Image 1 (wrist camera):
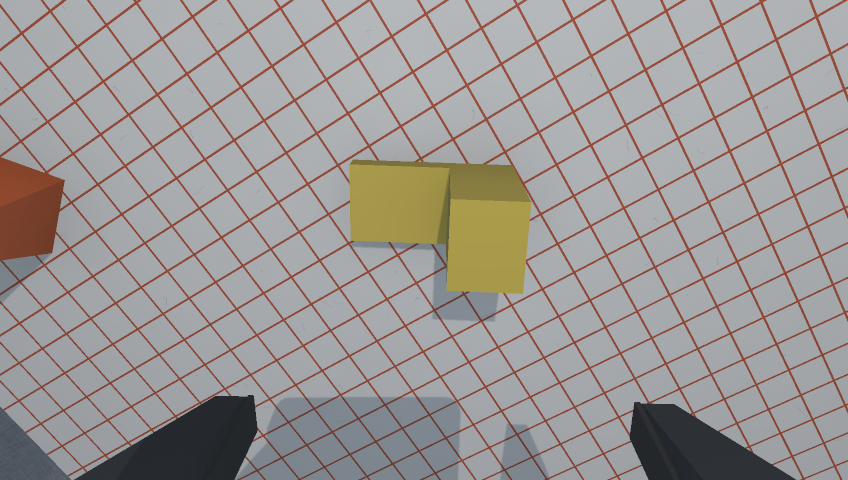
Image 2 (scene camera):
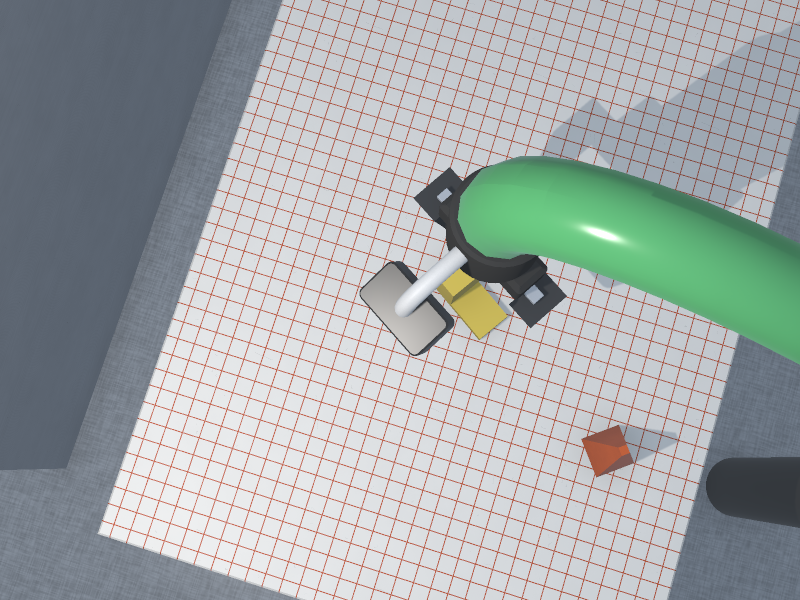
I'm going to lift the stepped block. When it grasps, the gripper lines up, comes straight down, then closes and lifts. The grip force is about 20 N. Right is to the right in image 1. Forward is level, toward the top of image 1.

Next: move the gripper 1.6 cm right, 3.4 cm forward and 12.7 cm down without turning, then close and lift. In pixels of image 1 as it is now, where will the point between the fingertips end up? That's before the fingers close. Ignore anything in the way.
[482, 160]

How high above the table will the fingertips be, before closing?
2.8 cm

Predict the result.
It's held firmly, and lifts cleanly.

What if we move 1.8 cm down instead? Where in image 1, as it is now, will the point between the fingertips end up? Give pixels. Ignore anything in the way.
[441, 373]

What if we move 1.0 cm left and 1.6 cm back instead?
[399, 471]

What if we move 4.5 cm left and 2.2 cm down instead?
[275, 362]

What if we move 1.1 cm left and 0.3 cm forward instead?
[392, 404]

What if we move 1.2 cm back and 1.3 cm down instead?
[441, 423]

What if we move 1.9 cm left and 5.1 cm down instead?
[381, 316]

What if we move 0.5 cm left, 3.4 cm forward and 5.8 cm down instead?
[428, 206]
